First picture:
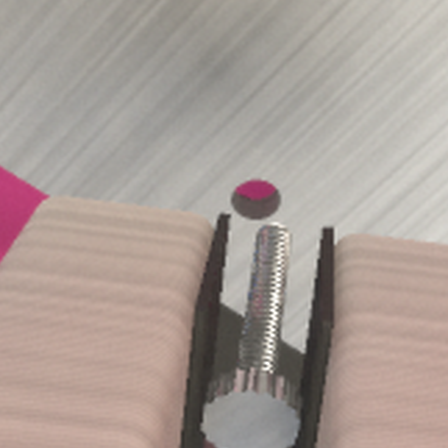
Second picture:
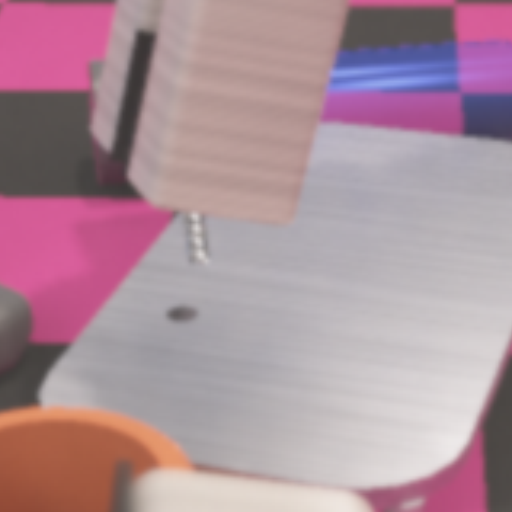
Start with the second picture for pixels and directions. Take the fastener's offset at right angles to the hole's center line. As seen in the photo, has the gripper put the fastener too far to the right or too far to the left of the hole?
It has put it too far to the right.

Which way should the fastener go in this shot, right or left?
It should go left.

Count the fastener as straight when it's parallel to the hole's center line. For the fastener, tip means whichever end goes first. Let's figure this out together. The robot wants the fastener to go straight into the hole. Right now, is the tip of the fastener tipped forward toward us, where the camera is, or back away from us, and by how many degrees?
Forward toward us, 5.4 degrees.

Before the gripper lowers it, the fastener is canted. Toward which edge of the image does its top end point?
Left
